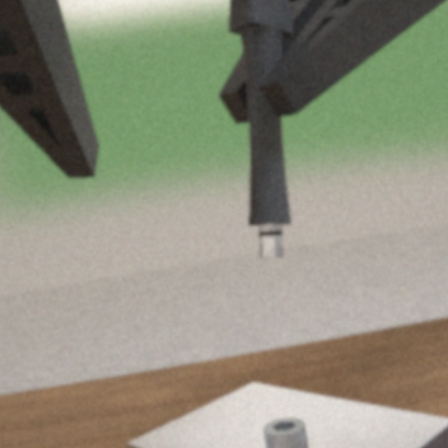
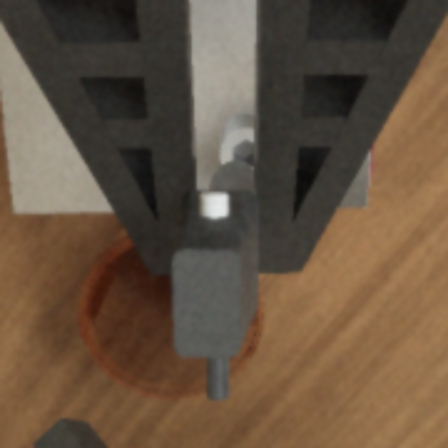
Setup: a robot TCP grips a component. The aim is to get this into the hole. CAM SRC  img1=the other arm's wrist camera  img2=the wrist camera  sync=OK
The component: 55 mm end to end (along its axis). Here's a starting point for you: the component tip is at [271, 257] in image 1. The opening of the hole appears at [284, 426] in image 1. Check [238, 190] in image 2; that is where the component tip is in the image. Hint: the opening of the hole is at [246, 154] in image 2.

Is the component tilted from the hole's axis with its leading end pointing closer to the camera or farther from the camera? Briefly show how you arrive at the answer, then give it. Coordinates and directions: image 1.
If it were straight, the component would be seen about 80° from end-on
It's seen about 91° from end-on
Its back end leans 91 - 80 = 11° farther from the camera, so its leading end points closer to the camera
Answer: closer
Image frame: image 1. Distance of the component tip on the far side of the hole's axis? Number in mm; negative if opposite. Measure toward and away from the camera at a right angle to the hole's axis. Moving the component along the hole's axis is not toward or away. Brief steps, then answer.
Image 1: leading end at [271, 257], hole at [284, 426]
Image 2: leading end at [238, 190], hole at [246, 154]
Let g be the gap along the axis, d the offset away from image 1's camera, and s the offset to the right in image 1
s ≈ 1.6 mm
In image 1 it looks 26.1 mm out along the axis: 0.92 g + 0.4 d = 26.1
In image 2 it looks 3.6 mm out along the axis: 0.3 g - 0.76 d - 0.57 s = 3.6
Solving: g = 26.4 mm, d = 4.5 mm
Answer: 4.5
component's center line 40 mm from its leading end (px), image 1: [260, 12]
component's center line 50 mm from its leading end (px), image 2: [210, 289]
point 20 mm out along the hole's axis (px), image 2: [253, 208]
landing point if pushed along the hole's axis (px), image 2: [231, 121]
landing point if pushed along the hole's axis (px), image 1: [292, 414]
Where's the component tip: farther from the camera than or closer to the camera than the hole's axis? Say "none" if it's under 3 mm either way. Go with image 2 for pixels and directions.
closer
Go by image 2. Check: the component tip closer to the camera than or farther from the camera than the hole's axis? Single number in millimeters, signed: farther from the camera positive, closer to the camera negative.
-4.6
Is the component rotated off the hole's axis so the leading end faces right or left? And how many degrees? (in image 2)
right, 3°
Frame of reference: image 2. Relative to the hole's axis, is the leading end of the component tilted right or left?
right
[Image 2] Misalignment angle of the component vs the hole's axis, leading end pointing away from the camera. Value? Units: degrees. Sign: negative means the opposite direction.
12
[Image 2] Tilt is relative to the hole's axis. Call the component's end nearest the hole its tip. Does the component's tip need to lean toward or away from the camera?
It needs to lean toward the camera.
